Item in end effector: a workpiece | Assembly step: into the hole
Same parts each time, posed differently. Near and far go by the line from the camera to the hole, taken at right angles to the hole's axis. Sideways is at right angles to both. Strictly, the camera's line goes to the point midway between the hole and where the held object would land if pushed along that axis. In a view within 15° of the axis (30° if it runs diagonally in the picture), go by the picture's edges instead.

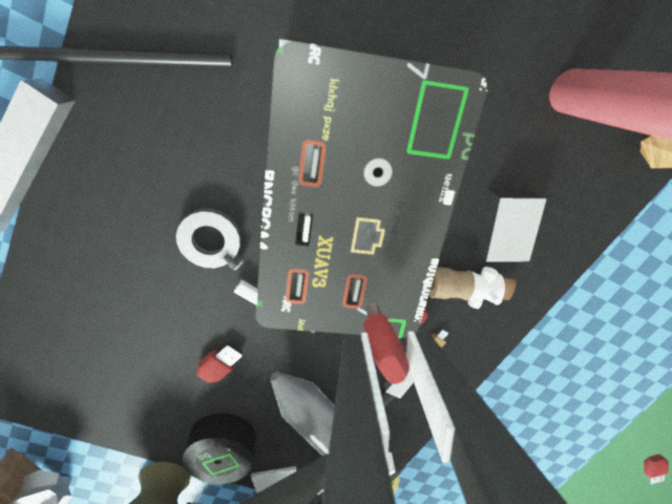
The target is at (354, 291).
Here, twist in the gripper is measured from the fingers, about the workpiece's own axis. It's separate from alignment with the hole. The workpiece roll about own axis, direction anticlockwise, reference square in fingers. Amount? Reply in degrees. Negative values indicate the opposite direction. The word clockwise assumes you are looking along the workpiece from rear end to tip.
28
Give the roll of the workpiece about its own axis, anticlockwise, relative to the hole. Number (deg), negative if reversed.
36
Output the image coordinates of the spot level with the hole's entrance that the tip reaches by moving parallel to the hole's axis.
(373, 301)
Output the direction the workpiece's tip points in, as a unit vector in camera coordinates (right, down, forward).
[-0.06, -0.37, 0.93]

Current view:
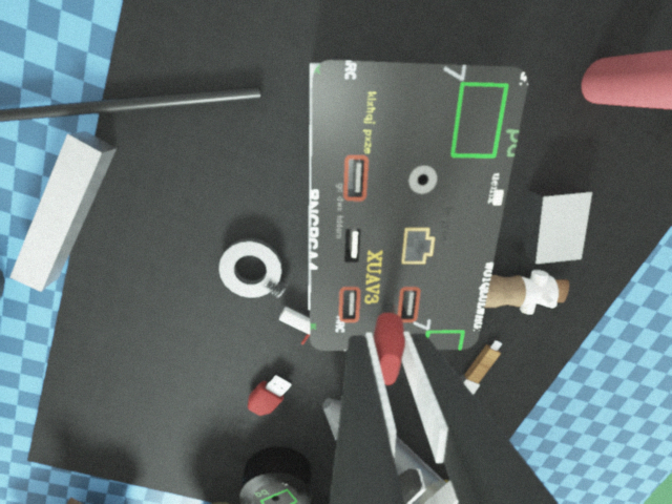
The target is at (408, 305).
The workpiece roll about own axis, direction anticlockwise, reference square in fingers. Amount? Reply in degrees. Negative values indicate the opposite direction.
-8
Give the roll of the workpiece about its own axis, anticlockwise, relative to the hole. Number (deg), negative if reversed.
-6
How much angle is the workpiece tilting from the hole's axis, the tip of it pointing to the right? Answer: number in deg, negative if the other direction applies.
7
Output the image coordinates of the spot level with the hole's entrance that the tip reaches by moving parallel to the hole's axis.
(384, 313)
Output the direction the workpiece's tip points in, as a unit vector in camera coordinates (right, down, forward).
[0.09, -0.35, 0.93]

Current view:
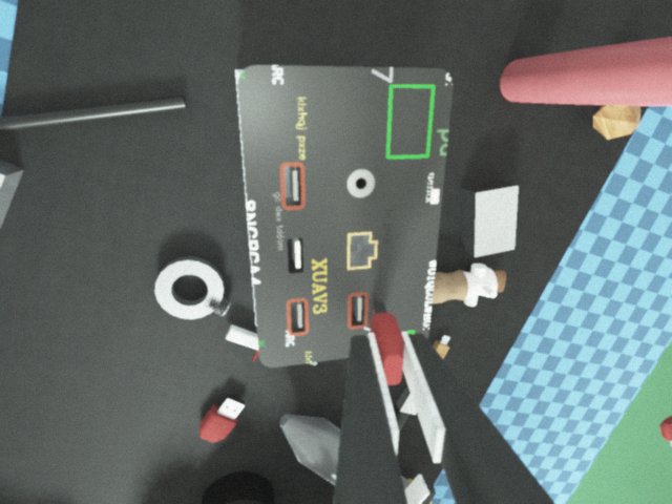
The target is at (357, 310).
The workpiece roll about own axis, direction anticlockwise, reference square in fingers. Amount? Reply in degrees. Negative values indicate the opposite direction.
0
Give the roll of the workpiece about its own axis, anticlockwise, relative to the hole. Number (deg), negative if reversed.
0
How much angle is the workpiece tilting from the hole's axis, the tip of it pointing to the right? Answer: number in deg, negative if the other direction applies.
8
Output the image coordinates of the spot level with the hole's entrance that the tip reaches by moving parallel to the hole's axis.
(375, 314)
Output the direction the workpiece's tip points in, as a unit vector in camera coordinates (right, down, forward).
[-0.06, -0.37, 0.93]

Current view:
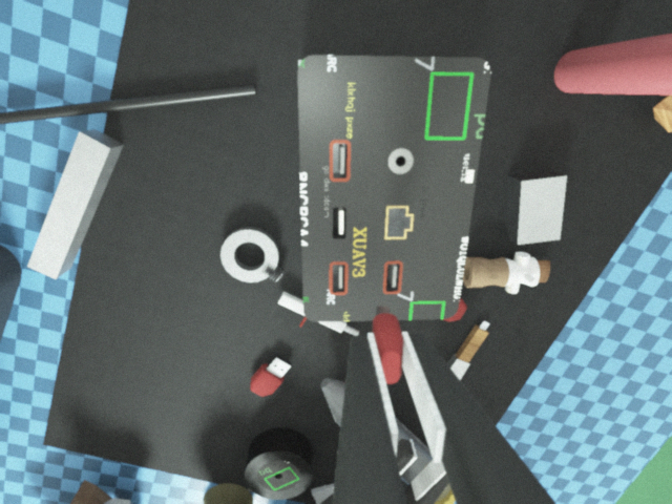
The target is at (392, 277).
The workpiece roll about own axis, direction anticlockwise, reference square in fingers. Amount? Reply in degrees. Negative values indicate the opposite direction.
0
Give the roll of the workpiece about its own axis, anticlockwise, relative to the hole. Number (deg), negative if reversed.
0
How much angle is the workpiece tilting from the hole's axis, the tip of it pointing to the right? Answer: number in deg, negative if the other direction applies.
3
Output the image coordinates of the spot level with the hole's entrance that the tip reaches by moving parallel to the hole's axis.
(374, 295)
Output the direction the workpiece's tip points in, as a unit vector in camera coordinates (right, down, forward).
[0.02, -0.29, 0.96]
